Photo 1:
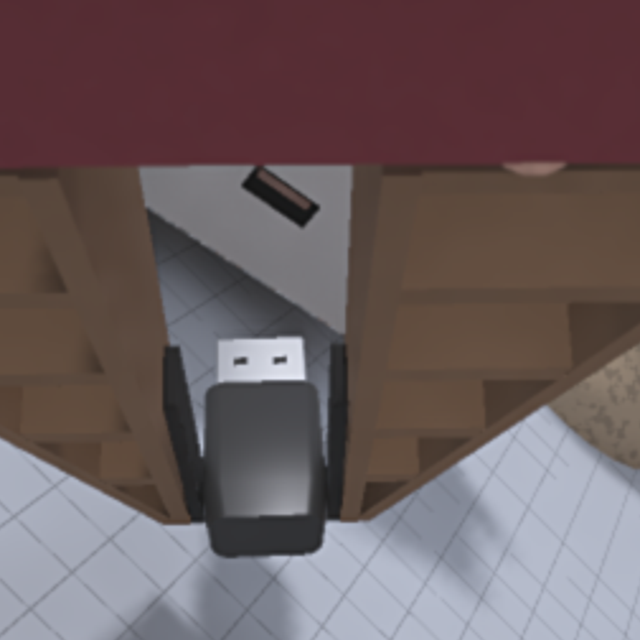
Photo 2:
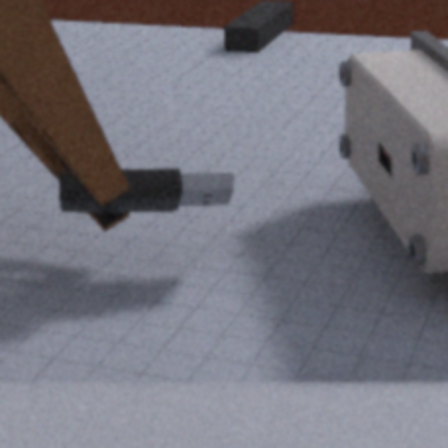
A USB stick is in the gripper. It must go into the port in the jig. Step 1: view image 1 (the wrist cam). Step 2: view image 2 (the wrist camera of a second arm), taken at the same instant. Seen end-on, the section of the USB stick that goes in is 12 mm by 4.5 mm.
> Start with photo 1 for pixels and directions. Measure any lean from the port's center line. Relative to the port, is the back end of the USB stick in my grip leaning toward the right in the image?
Yes

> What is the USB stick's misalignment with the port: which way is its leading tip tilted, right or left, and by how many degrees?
Left, 2 degrees

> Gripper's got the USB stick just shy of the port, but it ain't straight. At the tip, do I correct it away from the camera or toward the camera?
Toward

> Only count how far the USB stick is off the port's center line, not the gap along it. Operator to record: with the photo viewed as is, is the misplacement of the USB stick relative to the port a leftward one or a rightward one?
Leftward

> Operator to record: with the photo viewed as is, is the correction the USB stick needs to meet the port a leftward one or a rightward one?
Rightward

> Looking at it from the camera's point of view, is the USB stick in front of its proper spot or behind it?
behind

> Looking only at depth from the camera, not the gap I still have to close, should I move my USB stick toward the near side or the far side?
Toward the near side.

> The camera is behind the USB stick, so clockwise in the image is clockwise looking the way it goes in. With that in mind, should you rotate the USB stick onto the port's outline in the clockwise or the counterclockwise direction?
Rotate it in the clockwise direction.

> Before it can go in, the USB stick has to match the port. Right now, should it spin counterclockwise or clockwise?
clockwise

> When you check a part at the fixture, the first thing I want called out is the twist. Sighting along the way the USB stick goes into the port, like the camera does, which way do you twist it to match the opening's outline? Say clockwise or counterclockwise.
clockwise
